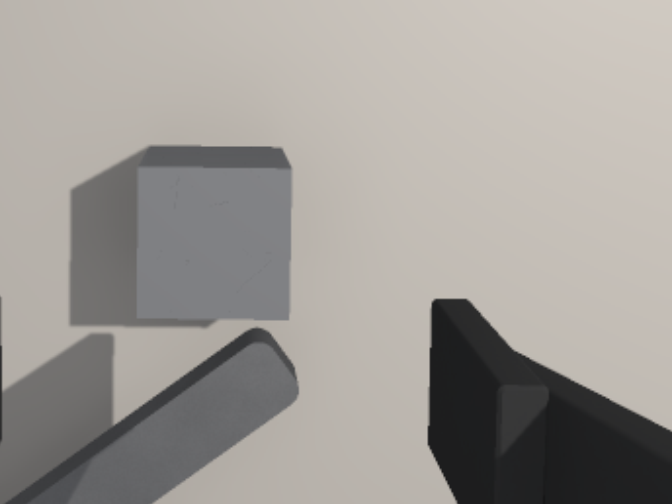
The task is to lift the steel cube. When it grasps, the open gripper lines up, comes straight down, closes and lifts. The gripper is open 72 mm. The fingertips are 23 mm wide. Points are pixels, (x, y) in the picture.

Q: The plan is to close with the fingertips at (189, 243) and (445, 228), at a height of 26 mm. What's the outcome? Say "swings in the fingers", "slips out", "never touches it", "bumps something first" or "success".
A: bumps something first
